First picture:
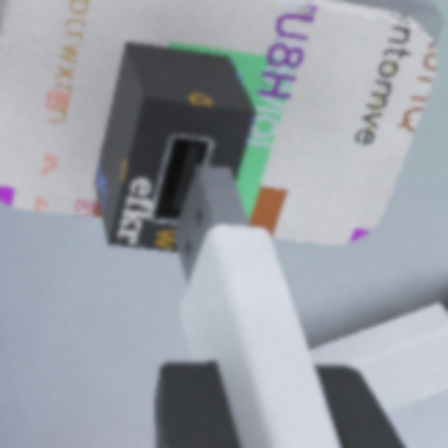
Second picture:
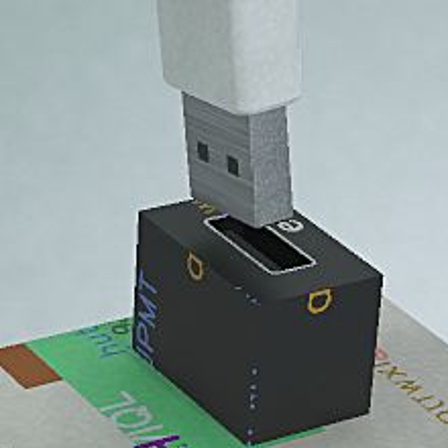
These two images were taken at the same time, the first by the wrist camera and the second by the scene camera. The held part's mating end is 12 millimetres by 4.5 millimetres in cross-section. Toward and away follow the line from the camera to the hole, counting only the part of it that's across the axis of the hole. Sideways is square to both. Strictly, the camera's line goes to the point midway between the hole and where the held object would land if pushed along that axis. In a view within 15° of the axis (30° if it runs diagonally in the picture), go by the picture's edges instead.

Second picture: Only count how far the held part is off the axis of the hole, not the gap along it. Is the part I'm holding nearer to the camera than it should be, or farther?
It's nearer than it should be.

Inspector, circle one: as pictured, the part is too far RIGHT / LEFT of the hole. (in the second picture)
Left

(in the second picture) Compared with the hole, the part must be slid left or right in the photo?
Right

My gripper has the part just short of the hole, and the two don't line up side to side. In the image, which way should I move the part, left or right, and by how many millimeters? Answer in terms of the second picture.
Right, 2 mm

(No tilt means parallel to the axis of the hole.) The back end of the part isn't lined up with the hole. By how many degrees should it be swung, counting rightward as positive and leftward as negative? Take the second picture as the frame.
+8°

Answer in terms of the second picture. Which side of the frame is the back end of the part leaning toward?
Left

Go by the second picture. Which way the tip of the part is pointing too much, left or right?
It points too much to the right.

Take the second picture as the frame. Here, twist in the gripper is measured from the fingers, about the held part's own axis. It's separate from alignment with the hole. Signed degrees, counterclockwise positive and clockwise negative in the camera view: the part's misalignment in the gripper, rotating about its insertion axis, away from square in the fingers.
-6°

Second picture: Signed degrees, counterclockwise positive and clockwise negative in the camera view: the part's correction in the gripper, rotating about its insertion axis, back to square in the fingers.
6°

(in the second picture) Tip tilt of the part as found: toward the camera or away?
As found, the tip is tilted 5° toward the camera.

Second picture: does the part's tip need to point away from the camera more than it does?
yes

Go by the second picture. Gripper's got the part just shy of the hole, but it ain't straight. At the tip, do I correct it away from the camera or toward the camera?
Away
